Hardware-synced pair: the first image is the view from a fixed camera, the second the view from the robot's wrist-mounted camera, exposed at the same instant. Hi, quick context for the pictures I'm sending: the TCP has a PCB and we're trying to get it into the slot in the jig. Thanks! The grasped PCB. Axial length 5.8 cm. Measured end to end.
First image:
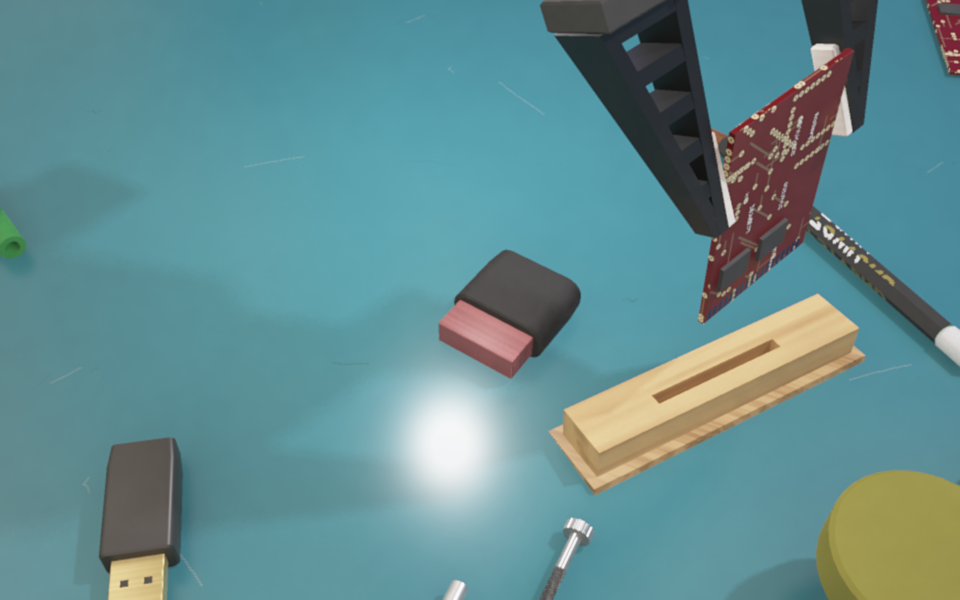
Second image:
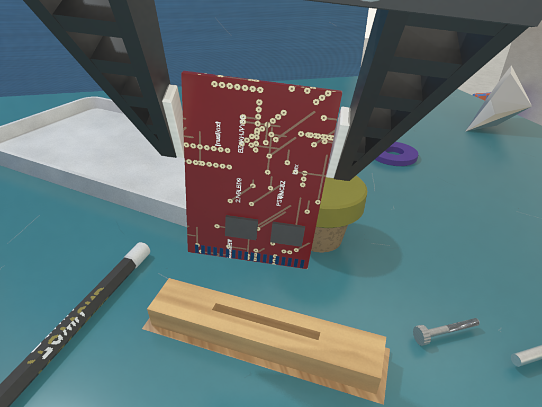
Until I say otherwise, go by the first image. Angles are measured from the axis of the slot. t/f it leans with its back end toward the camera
true
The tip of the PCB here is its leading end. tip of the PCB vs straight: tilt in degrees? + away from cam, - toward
+6°
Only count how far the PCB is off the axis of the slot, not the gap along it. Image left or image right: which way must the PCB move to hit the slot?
Image left
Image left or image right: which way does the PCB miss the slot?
Image right
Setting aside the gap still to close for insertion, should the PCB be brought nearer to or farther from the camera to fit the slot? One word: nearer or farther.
nearer
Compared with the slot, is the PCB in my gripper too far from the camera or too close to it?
It's too far from the camera.
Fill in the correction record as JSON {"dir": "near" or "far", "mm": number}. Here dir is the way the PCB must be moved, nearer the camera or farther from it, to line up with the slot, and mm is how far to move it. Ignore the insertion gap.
{"dir": "near", "mm": 4.0}
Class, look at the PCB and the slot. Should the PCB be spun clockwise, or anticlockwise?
clockwise
